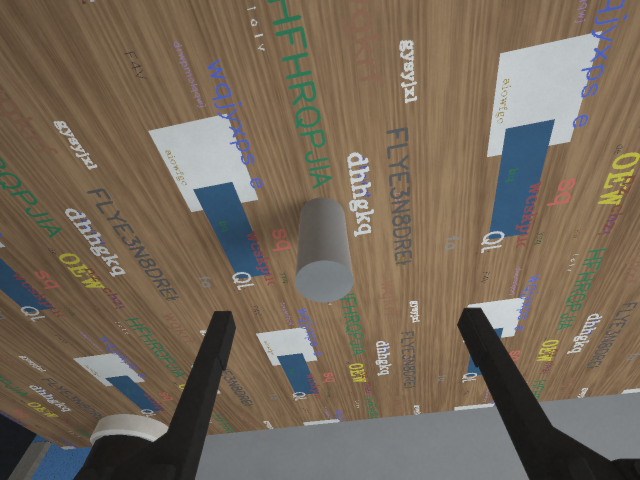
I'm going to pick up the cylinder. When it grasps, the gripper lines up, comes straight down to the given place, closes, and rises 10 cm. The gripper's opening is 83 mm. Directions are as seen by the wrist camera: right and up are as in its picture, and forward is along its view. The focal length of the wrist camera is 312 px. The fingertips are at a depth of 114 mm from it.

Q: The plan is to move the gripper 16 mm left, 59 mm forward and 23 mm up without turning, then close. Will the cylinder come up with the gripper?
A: Yes.

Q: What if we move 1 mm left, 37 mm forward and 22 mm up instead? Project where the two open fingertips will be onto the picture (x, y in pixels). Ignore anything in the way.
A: (252, 253) and (422, 251)

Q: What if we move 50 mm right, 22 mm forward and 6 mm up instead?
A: (362, 293) and (552, 291)

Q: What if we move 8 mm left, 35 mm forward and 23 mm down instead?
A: (237, 347) and (411, 345)

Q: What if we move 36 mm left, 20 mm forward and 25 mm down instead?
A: (163, 365) and (356, 362)
